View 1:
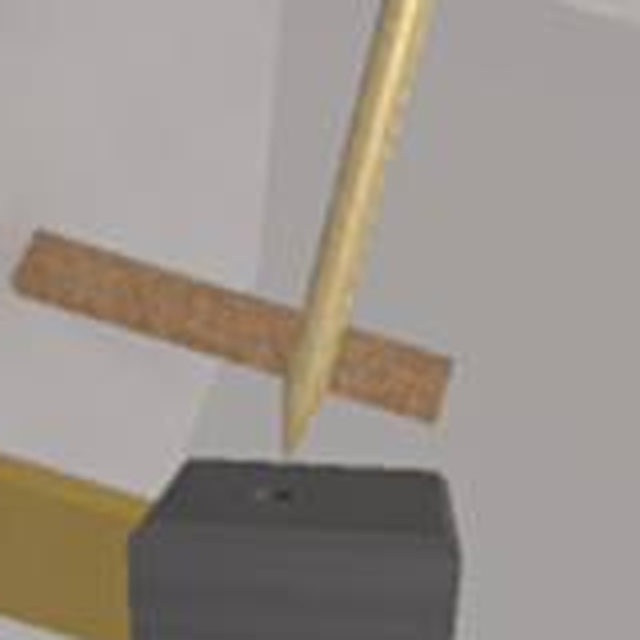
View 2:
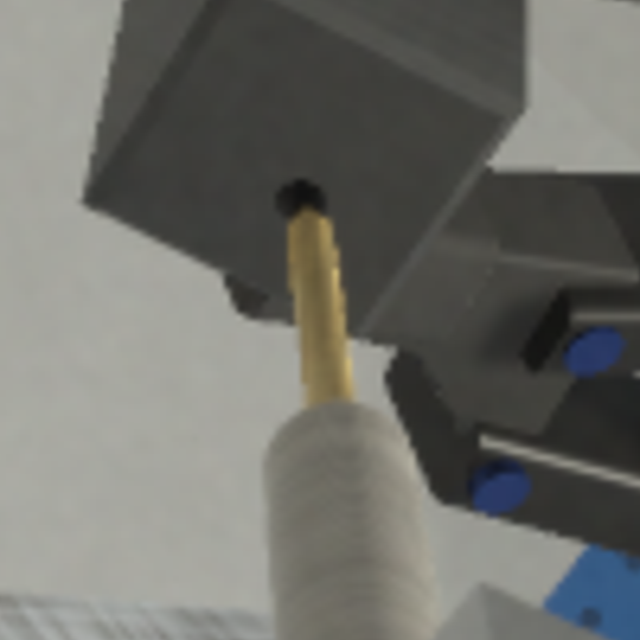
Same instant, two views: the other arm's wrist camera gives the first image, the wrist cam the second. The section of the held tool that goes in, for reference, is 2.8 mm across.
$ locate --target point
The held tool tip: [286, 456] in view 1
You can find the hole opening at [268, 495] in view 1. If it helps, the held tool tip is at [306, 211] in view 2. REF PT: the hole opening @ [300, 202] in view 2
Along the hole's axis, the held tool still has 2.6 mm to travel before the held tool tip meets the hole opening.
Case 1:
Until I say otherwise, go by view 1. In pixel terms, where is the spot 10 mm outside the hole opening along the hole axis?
[271, 337]

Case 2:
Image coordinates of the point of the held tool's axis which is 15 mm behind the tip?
[350, 213]

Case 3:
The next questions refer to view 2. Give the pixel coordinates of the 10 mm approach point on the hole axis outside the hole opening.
[291, 292]

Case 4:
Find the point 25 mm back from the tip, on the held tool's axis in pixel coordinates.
[326, 371]

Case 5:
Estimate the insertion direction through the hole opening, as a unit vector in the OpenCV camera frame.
[0.05, -0.56, 0.83]

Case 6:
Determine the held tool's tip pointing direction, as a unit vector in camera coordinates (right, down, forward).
[-0.05, -0.37, 0.93]

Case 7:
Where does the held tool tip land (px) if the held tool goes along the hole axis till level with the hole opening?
[309, 188]

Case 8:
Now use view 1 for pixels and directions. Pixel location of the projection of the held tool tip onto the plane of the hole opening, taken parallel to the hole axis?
[285, 495]

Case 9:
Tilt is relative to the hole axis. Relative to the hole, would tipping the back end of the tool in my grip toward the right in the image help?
No

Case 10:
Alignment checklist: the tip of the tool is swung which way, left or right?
left

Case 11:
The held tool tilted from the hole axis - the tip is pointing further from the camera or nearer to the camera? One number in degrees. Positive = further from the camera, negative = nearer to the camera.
0

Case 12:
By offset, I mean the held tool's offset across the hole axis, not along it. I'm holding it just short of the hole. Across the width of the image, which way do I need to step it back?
To the left.

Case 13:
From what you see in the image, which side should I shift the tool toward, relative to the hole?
The left

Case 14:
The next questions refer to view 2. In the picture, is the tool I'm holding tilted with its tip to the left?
Yes

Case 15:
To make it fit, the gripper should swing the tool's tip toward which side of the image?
Right

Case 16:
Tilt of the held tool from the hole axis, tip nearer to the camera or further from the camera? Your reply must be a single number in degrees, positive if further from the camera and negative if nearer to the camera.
+13
